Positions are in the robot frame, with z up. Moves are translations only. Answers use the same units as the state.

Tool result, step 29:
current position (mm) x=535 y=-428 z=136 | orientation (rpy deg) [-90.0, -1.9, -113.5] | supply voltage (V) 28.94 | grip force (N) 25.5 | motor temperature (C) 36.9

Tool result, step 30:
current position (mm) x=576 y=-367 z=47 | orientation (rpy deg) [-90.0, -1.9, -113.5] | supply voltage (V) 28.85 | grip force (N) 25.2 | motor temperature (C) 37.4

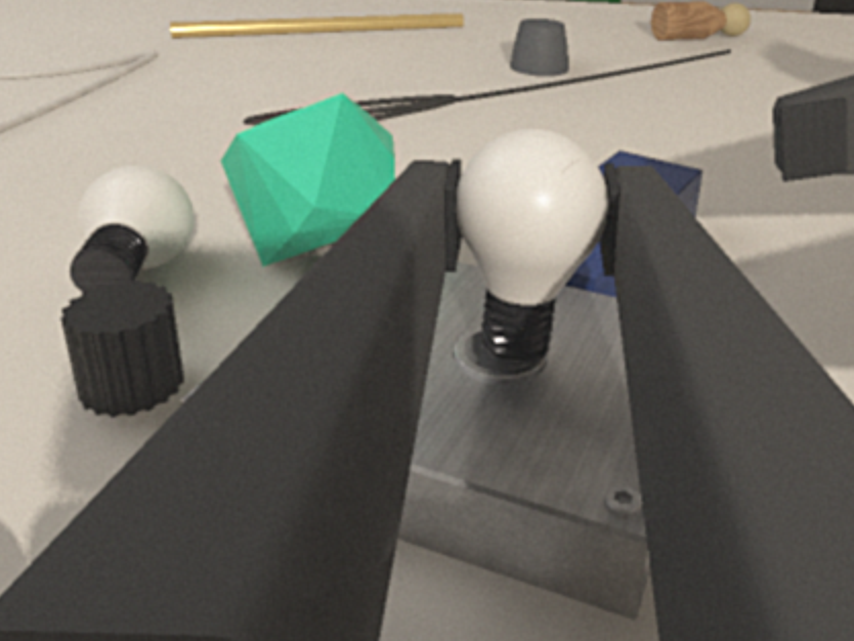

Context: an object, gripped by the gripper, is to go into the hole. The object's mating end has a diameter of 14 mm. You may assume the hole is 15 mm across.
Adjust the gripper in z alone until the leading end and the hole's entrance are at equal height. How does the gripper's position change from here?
x=0 y=0 z=-1

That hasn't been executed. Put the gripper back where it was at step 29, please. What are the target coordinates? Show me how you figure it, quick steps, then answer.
Now at x=576 y=-367 z=47
Move by x=-41 y=-61 z=89
x: 576 - 41 = 535
y: -367 - 61 = -428
z: 47 + 89 = 136
Final answer: x=535 y=-428 z=136

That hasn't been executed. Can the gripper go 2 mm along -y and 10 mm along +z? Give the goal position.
x=576 y=-369 z=57
